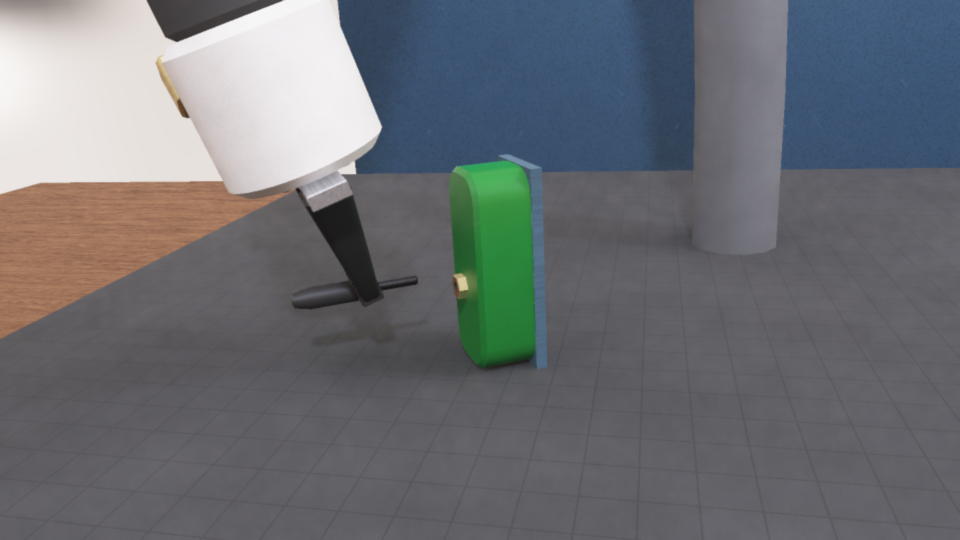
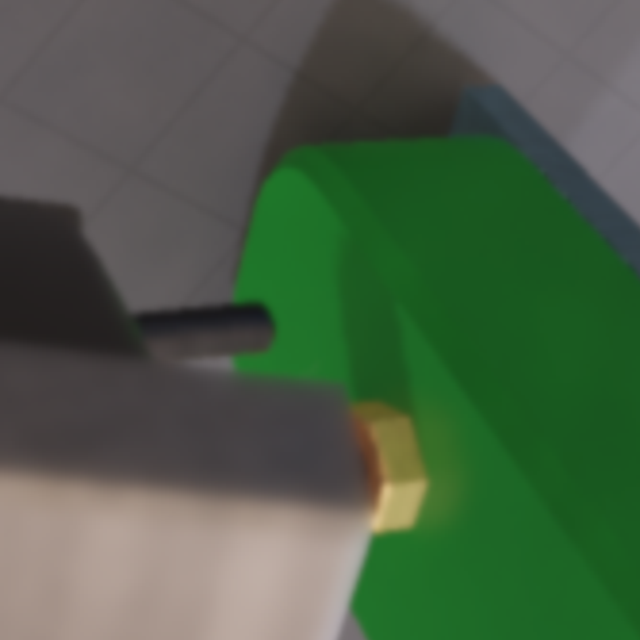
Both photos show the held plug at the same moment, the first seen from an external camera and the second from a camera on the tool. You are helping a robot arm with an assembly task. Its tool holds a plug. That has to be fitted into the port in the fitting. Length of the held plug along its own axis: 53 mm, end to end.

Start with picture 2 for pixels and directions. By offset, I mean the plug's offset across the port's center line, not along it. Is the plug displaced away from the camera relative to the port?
No
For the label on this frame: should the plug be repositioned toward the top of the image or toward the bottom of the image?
Bottom
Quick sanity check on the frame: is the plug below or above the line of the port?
Above
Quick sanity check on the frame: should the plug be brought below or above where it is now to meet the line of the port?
Below
